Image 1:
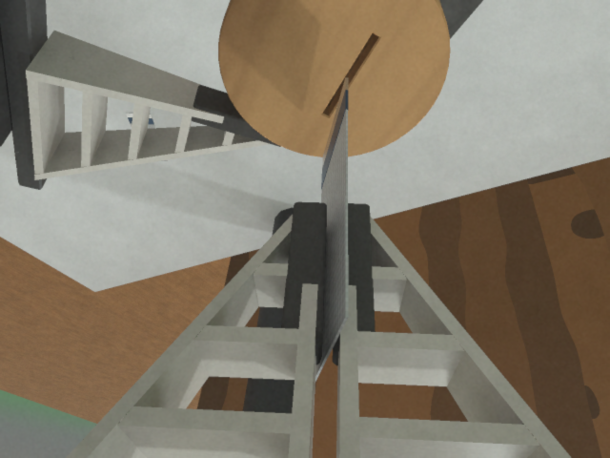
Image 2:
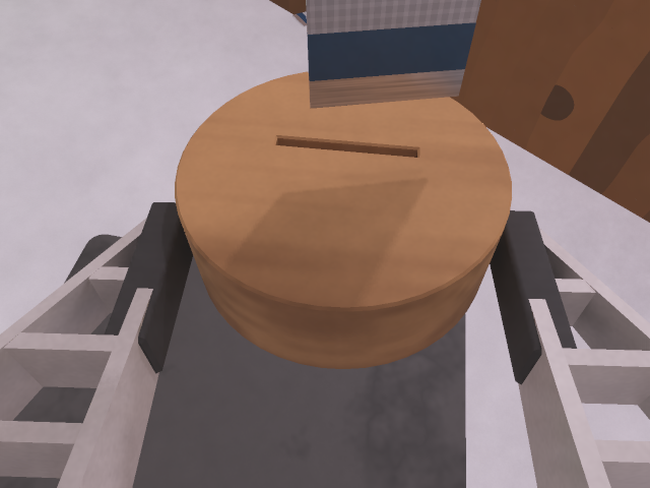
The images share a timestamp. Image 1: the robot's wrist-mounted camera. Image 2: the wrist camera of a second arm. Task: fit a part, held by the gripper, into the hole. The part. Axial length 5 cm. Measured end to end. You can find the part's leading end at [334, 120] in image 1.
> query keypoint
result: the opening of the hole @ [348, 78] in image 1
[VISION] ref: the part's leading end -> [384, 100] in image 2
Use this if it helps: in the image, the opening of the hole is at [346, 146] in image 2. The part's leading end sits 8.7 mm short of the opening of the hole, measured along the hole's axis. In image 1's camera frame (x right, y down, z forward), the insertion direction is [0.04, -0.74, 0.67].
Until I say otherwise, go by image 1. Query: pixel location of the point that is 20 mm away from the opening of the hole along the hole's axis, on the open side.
[350, 139]
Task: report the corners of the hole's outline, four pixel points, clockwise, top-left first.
[372, 33], [379, 37], [328, 116], [322, 113]
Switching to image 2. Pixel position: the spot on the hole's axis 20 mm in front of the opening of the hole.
[349, 11]
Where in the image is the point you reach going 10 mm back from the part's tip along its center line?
[392, 27]
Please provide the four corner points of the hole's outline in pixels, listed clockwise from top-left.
[277, 136], [417, 148], [417, 156], [275, 143]
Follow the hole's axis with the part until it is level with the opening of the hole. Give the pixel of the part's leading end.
[380, 151]
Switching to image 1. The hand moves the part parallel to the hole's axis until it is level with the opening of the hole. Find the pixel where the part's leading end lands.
[335, 95]
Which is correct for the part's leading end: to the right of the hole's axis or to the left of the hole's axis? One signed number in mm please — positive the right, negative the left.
-3
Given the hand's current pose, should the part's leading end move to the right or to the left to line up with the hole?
Right
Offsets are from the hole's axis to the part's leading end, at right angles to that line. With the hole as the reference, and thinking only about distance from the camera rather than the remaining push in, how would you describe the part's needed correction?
Closer to the camera
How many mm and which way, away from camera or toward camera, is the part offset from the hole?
4 mm away from the camera.
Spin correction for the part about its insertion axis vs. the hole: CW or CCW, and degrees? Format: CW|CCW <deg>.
CW 15
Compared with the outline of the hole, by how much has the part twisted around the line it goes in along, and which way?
Anticlockwise, 15°.
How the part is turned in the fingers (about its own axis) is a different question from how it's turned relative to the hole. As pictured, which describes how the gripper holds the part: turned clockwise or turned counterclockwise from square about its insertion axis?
It's held turned clockwise from square.
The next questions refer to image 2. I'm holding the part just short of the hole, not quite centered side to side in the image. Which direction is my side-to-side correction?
Leftward.
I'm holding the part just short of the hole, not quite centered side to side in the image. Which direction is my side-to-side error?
Rightward.
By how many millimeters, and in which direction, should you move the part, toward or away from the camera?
1 mm away from the camera
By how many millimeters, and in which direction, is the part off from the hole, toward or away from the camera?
1 mm toward the camera
